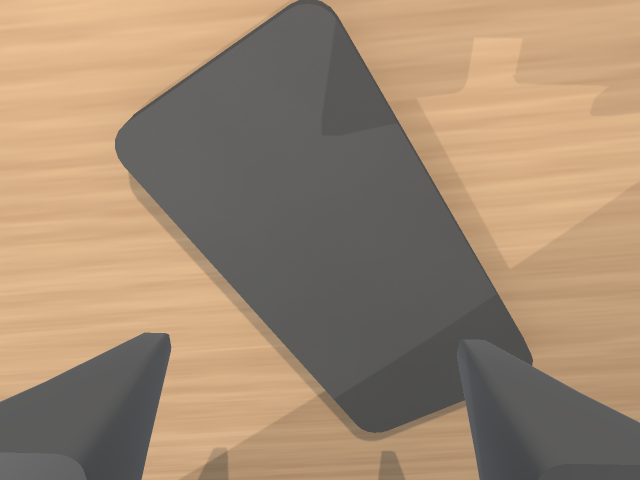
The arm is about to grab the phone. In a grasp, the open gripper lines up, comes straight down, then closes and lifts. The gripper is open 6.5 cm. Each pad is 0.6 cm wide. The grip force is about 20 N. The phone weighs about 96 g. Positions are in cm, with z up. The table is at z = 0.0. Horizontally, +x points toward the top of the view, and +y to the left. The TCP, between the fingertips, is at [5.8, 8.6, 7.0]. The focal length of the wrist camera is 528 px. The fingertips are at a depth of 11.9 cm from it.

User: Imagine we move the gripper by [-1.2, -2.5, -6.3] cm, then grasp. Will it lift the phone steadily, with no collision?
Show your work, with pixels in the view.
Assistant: Open fingertips: [294, 240] and [486, 244]
Their height above the table: 0.7 cm
Way in: a finger hits the phone at [294, 238].
Answer: No

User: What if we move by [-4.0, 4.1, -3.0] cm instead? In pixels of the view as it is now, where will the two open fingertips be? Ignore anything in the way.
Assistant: [82, 370] and [289, 374]

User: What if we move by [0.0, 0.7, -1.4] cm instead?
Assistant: [156, 304] and [418, 310]
